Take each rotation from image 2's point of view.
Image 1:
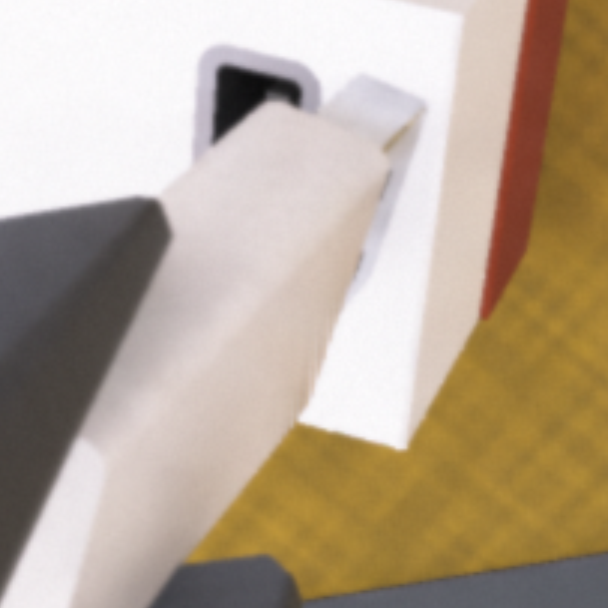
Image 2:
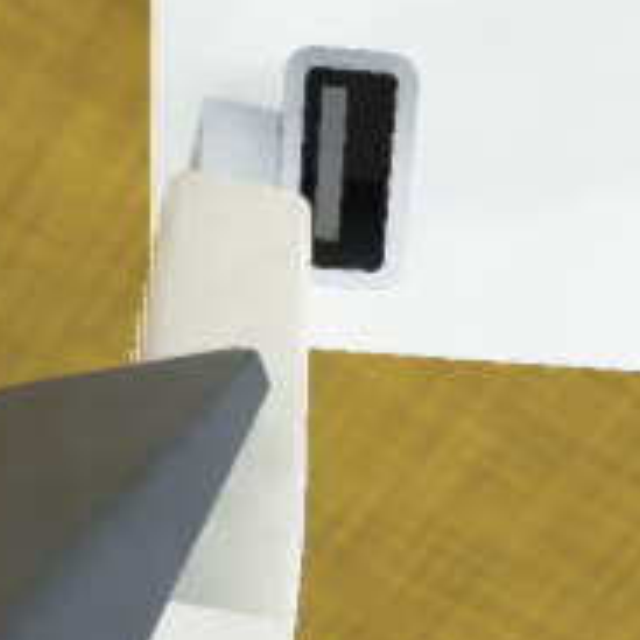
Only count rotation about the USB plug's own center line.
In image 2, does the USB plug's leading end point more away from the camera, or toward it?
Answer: away
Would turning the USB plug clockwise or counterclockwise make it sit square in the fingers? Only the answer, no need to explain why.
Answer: counterclockwise
